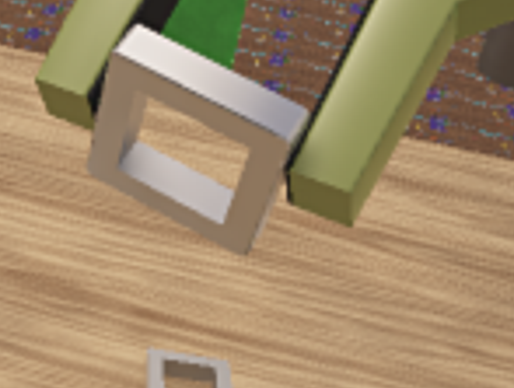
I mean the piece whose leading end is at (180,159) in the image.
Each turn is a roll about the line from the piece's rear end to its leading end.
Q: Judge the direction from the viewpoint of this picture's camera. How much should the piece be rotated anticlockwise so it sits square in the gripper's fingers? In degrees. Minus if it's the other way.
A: 11
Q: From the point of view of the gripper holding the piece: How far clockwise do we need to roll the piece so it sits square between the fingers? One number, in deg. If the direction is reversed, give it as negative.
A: 11
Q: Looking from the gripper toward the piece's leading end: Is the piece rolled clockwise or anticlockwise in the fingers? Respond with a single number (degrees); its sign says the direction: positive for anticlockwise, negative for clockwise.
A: 11
